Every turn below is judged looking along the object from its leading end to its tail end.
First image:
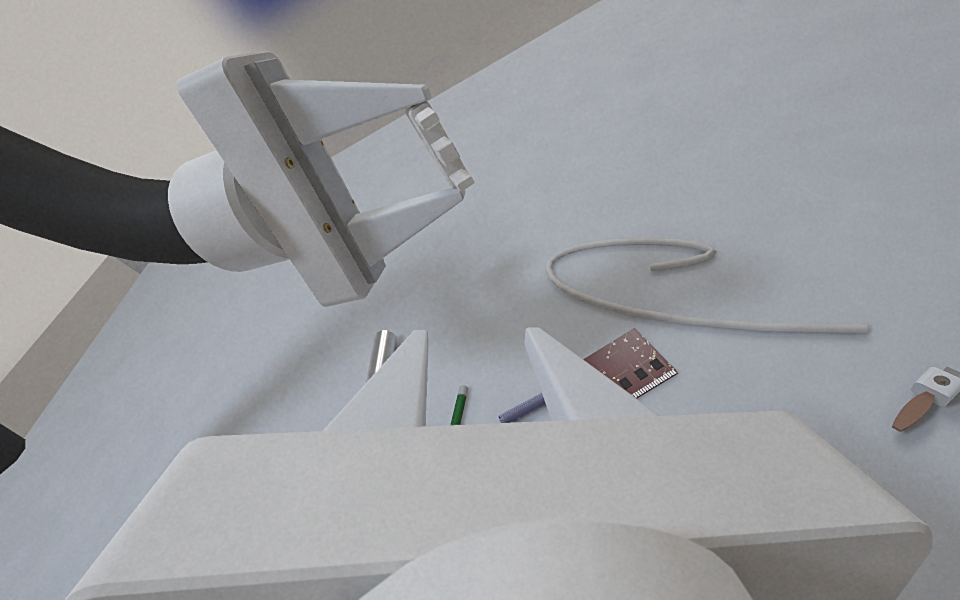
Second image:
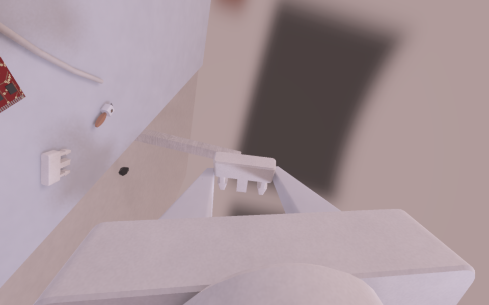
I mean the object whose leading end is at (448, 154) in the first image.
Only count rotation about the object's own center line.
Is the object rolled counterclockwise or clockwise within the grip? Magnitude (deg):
10° counterclockwise
